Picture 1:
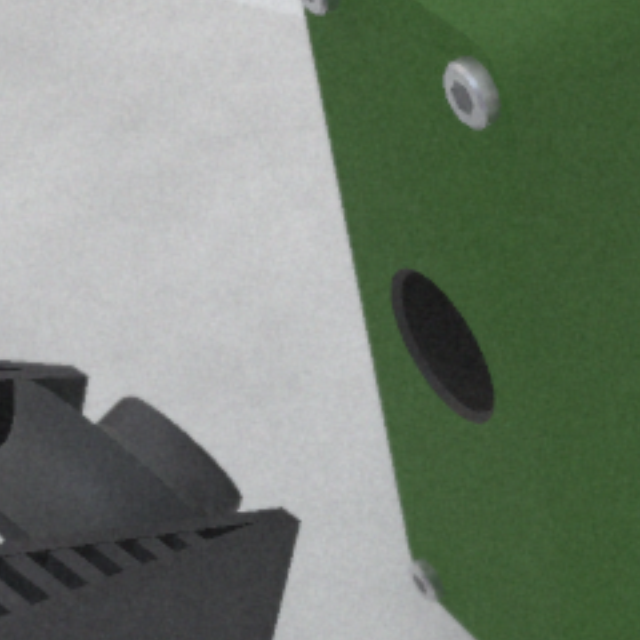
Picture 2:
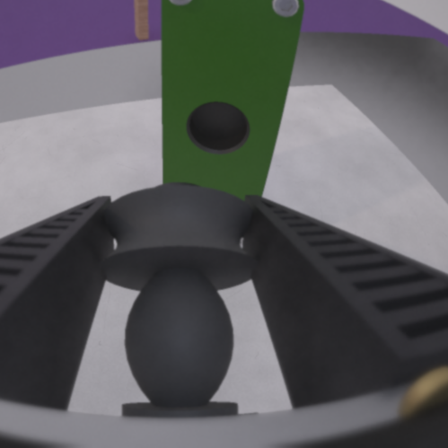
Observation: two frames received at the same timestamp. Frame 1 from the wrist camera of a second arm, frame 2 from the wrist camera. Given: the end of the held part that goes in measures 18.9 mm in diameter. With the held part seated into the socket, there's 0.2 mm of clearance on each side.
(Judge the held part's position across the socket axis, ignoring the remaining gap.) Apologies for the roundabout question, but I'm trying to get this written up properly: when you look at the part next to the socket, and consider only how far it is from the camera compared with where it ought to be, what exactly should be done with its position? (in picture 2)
Move it closer to the camera

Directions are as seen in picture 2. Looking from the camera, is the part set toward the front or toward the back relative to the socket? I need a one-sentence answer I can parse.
It is set toward the back.

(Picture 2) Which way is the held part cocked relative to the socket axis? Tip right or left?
Left

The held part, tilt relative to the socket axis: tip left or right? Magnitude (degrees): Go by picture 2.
11° left

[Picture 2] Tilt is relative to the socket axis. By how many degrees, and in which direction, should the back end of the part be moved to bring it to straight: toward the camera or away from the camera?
13°, toward the camera

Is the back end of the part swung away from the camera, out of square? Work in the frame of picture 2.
Yes
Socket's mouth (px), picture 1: [441, 347]
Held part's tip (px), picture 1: [185, 449]
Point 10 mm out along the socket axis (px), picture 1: [374, 386]
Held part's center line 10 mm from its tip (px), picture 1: [126, 510]
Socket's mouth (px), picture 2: [217, 129]
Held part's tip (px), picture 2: [177, 199]
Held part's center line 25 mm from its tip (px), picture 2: [178, 292]
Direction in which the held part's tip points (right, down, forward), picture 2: [-0.01, -0.84, 0.54]
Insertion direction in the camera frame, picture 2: [0.16, -0.68, 0.72]
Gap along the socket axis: 32.2 mm
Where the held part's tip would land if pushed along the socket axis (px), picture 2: [193, 130]
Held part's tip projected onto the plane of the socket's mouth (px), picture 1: [404, 324]

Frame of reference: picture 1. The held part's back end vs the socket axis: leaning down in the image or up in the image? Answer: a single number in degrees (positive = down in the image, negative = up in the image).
16

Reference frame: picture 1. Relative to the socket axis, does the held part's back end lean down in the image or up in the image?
Down

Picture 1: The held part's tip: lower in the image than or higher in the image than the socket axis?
Higher

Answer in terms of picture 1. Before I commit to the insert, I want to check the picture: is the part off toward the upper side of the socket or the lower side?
It's off toward the upper side in the picture.
